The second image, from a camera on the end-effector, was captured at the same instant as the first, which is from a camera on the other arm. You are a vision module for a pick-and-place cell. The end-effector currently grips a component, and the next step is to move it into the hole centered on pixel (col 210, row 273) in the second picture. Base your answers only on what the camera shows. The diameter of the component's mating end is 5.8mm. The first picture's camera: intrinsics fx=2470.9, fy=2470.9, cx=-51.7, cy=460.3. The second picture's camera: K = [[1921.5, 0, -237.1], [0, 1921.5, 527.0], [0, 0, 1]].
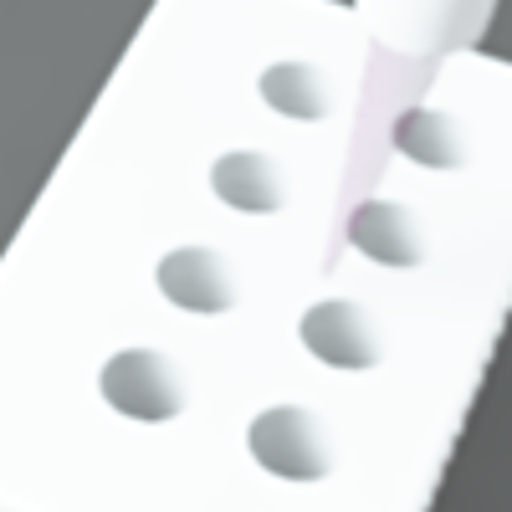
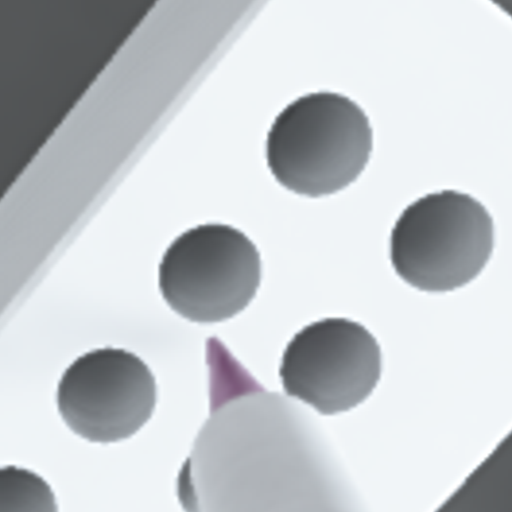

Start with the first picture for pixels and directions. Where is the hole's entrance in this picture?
(346, 334)

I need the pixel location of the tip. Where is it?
(326, 273)

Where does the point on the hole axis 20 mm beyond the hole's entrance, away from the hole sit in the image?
(405, 148)

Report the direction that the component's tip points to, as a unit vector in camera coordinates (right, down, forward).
[-0.12, 0.61, 0.78]

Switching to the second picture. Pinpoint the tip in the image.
(213, 343)

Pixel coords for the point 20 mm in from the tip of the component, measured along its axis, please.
(248, 427)

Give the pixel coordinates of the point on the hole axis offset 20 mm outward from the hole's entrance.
(259, 347)

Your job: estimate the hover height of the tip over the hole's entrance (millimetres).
1.5 mm

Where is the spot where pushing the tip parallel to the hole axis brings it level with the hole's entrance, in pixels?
(210, 338)

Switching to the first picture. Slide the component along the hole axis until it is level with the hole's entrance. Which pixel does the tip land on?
(322, 286)

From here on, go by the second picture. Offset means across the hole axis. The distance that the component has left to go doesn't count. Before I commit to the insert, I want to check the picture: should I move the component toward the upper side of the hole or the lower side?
Move it toward the upper side in the picture.

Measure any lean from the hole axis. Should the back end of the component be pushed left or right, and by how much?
Right, 2.6°
